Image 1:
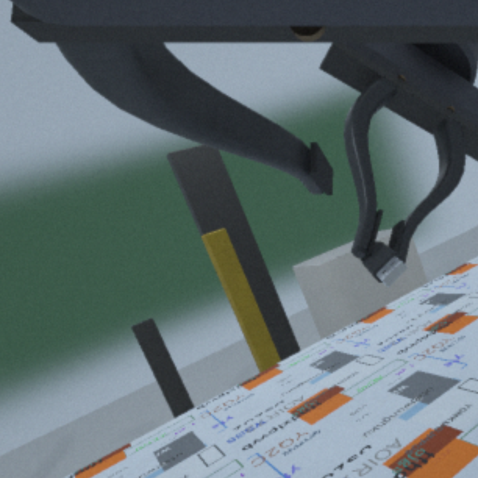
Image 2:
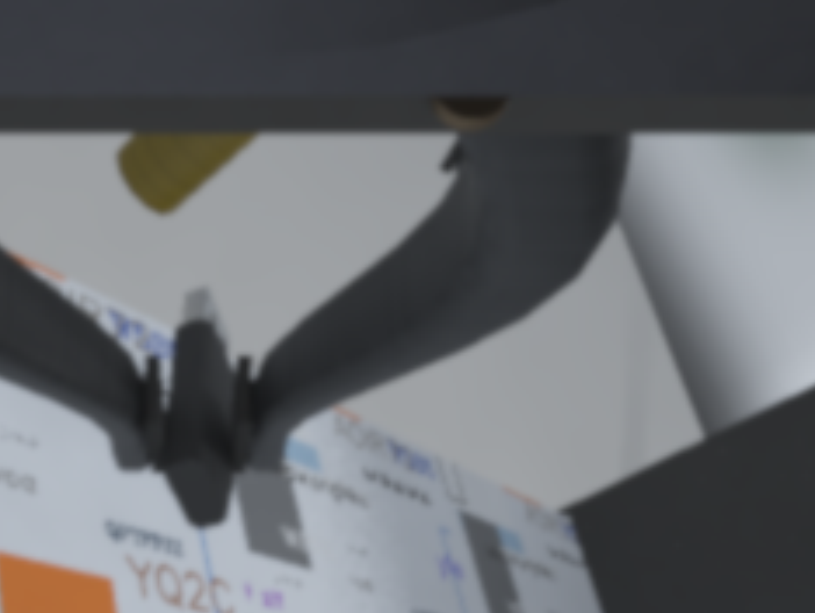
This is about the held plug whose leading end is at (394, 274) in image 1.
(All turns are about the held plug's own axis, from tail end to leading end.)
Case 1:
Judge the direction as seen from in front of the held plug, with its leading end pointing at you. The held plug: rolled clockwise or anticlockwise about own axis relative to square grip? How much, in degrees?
Clockwise, 21°
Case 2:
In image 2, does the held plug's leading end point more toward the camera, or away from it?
Away
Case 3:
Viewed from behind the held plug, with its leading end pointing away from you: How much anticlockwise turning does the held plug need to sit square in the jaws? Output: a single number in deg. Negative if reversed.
-21
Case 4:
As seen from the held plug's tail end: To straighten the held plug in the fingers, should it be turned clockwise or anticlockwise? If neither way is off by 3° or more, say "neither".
Clockwise
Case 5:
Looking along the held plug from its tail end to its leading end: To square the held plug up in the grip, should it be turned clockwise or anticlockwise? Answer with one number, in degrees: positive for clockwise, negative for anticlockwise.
21
